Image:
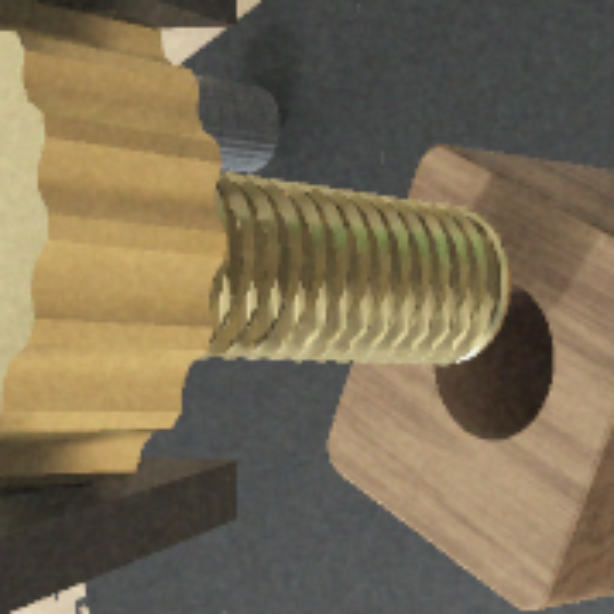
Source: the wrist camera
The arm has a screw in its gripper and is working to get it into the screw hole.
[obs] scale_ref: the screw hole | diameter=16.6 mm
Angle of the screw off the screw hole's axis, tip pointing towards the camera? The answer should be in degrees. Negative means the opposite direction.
0
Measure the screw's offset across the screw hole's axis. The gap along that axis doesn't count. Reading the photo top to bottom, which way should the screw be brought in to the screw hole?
Toward the bottom
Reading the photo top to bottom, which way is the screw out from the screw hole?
Toward the top
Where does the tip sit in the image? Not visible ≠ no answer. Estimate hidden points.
x=455, y=285
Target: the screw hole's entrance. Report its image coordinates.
x=492, y=359
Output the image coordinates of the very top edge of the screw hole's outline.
x=494, y=279
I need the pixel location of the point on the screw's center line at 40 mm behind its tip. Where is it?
x=109, y=254
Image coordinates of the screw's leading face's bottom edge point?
x=452, y=358
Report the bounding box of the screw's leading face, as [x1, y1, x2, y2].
[404, 213, 510, 358]
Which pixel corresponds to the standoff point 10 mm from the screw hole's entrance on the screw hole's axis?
x=423, y=359
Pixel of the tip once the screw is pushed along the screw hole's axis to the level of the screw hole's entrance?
x=494, y=287
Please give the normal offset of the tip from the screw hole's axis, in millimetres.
7.4 mm
